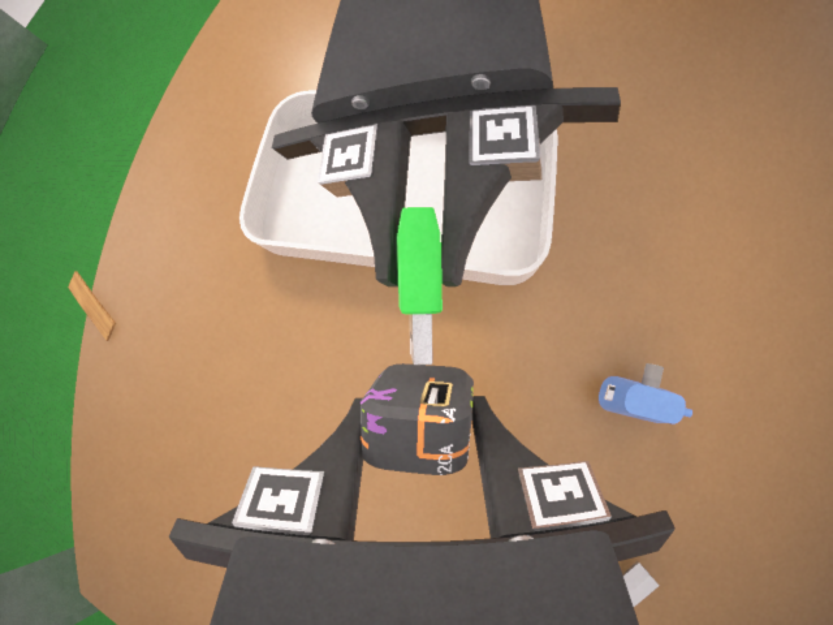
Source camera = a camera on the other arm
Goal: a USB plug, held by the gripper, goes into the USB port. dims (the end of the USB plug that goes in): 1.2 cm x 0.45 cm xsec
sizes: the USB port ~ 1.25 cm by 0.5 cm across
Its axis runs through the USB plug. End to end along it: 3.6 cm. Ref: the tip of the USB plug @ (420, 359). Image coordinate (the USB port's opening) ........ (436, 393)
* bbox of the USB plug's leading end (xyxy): [410, 353, 432, 365]
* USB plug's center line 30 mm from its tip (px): (417, 235)
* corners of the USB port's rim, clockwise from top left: (429, 382), (449, 384), (445, 404), (422, 403)
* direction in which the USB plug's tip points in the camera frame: [0.03, 0.99, 0.11]
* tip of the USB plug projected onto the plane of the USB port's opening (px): (420, 384)
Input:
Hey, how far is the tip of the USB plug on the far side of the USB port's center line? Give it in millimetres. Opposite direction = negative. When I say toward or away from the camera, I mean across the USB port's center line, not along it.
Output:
5.0
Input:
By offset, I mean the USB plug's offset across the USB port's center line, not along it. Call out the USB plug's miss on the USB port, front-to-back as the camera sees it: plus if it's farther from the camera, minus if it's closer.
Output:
+5.0 mm
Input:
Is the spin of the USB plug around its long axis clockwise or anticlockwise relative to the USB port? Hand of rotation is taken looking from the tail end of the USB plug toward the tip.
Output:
anticlockwise
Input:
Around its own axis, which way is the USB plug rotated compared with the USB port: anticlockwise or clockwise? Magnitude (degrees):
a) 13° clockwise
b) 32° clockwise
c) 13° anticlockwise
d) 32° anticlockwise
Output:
c
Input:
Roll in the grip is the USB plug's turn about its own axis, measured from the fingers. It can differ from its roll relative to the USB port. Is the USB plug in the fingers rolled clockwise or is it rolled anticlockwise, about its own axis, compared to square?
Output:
anticlockwise
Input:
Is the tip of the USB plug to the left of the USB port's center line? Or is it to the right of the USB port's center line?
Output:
left
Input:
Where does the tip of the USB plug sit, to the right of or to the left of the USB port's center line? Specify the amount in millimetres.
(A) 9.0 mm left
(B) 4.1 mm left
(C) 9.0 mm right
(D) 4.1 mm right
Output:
B
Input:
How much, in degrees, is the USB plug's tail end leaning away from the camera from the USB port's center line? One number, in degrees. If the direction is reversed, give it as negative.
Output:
5
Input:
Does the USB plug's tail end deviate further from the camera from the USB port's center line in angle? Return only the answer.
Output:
yes
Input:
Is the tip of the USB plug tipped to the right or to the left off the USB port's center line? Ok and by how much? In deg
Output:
right, 3°
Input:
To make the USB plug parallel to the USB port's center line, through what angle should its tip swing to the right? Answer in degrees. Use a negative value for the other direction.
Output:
-3
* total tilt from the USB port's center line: 6°
